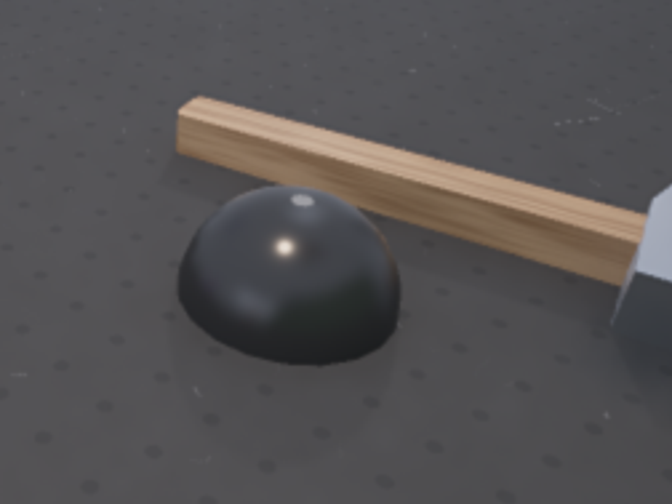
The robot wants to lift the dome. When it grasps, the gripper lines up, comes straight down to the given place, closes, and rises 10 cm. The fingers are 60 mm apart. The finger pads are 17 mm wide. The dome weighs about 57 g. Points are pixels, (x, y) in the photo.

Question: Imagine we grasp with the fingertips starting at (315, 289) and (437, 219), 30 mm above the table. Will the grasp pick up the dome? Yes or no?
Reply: No
